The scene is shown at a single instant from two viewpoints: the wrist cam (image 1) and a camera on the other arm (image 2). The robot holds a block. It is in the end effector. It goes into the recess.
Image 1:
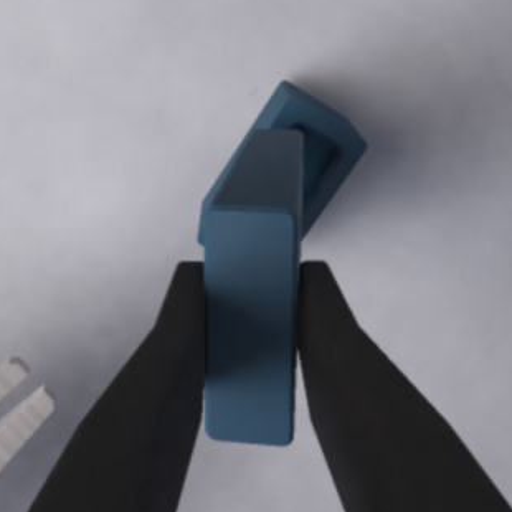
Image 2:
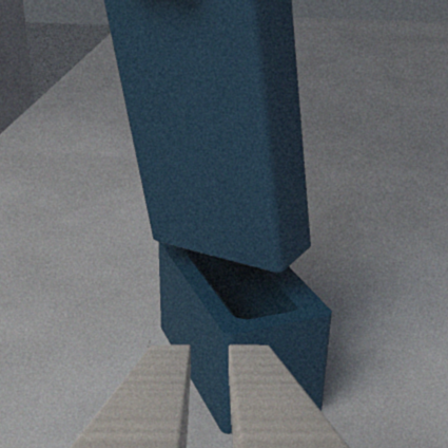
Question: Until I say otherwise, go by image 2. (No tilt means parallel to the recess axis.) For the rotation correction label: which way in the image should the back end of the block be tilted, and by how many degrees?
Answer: Right, 8°

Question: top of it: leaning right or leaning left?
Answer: left

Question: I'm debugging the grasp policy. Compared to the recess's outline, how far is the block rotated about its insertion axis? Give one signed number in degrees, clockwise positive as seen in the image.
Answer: -32°

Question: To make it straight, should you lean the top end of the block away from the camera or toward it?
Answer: away

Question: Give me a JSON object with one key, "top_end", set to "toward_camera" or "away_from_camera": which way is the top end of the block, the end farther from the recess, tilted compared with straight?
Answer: {"top_end": "toward_camera"}

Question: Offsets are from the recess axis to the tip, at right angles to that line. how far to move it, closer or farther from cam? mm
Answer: farther, 1.1 mm

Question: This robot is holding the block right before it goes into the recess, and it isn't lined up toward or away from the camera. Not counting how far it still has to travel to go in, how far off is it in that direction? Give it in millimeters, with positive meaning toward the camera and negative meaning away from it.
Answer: +1.1 mm

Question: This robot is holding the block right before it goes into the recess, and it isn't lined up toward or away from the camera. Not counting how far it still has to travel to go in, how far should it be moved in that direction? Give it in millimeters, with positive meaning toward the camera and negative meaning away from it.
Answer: -1.1 mm

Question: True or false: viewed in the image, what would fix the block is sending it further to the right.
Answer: True
